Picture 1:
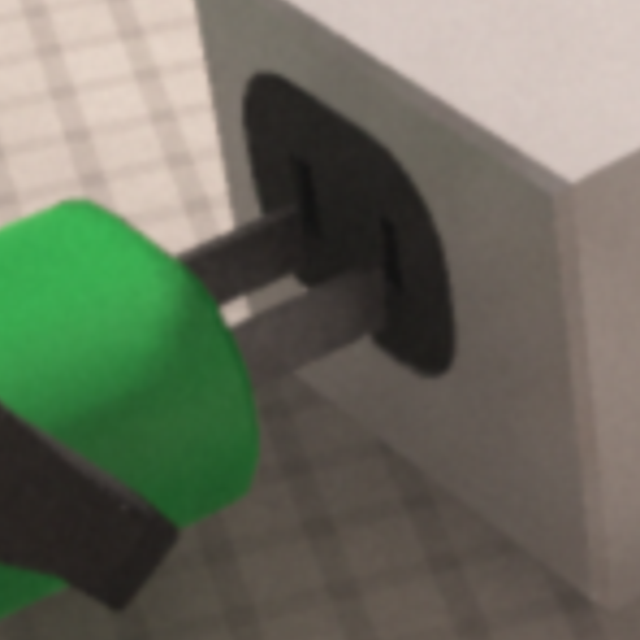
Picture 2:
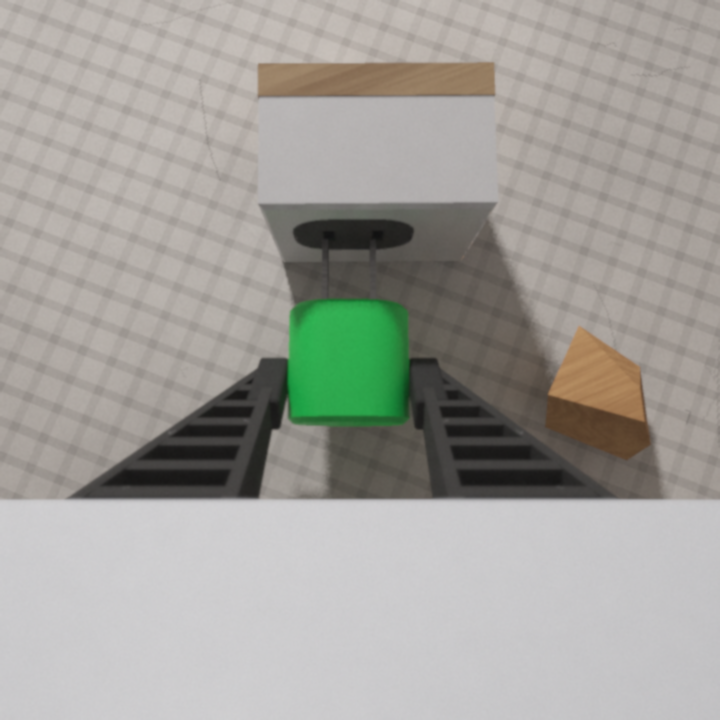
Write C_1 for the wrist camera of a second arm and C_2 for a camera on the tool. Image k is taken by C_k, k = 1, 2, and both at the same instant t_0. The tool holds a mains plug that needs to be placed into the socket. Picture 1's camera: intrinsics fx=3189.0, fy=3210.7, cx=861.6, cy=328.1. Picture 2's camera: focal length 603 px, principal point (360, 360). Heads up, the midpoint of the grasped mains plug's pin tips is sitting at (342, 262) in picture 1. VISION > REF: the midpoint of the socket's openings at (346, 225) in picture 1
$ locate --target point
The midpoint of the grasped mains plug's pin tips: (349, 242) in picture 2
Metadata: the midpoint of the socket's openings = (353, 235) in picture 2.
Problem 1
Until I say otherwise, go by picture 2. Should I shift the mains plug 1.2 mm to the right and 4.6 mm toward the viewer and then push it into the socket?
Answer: No. Tilt the mains plug's back end 2° away from the viewer, pivoting on its tip. Then make that move, and push it straight in.
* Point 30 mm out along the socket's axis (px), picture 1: (55, 370)
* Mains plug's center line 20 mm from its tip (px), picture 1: (151, 350)
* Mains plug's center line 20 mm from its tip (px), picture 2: (348, 314)
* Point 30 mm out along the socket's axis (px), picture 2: (354, 348)
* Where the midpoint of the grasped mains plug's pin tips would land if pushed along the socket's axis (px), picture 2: (349, 241)
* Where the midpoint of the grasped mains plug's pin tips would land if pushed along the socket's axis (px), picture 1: (345, 261)
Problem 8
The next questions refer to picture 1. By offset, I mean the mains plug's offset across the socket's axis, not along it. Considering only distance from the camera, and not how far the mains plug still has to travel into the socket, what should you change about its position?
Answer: Move it closer to the camera
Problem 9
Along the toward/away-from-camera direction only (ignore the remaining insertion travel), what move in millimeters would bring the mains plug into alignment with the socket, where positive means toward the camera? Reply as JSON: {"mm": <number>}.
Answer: {"mm": 3.8}
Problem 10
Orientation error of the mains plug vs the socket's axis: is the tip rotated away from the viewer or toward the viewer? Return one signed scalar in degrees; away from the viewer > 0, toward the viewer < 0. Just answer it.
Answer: +1
